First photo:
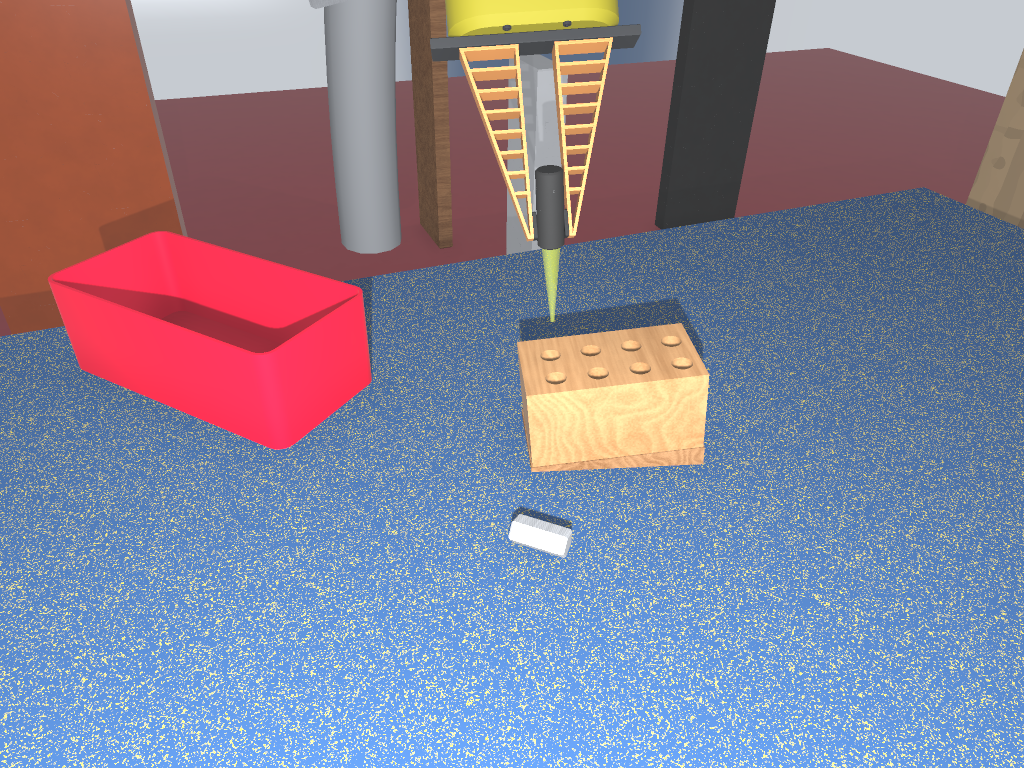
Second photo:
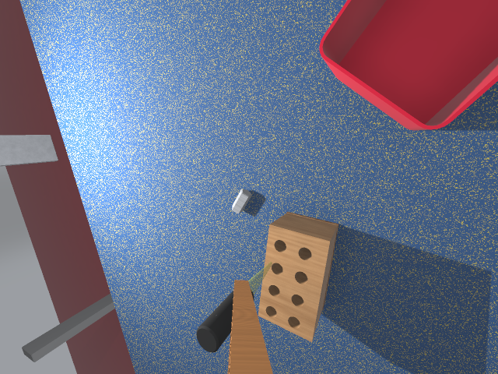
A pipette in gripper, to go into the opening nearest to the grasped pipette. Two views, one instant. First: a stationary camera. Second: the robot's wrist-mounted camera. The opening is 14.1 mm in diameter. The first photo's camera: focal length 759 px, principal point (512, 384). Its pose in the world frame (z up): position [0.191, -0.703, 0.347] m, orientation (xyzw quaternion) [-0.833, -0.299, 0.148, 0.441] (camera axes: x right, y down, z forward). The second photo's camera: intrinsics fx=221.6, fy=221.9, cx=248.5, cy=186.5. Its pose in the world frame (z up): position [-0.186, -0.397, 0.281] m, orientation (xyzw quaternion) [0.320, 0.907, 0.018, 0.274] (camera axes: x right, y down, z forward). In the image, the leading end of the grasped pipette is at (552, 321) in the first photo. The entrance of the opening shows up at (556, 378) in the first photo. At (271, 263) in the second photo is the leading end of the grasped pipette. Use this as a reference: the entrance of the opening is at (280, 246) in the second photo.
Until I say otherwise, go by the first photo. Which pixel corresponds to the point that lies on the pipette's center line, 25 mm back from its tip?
(551, 285)
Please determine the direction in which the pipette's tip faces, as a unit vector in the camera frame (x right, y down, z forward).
[0.05, 0.83, 0.56]
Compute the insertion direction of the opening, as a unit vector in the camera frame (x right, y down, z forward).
[0.08, 0.82, 0.57]
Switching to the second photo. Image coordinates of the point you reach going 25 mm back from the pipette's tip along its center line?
(260, 276)
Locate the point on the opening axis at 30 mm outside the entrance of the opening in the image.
(269, 256)
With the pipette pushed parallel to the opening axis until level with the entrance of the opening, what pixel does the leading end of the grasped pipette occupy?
(285, 248)
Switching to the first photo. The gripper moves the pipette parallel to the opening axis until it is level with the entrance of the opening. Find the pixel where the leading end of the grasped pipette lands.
(555, 372)
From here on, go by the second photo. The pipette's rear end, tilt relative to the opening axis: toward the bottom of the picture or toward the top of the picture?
down
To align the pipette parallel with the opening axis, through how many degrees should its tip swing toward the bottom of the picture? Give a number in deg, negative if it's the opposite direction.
2
